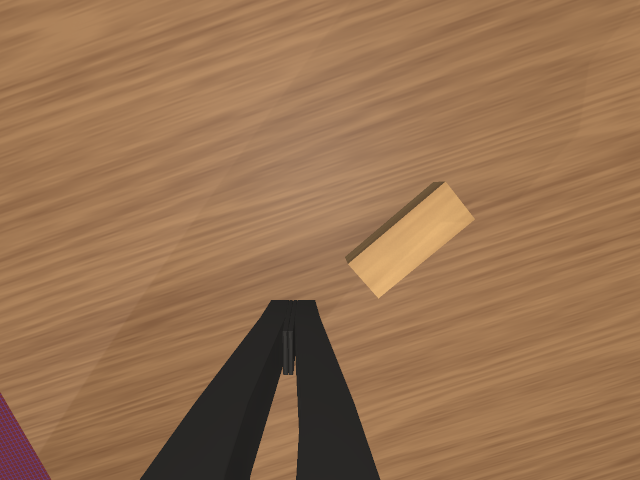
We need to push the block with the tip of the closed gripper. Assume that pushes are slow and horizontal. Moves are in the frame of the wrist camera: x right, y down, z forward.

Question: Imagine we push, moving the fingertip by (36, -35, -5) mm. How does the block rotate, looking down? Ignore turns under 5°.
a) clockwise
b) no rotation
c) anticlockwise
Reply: a

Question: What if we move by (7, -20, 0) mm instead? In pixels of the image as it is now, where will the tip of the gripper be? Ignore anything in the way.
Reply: (306, 278)

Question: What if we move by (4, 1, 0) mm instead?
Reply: (300, 320)
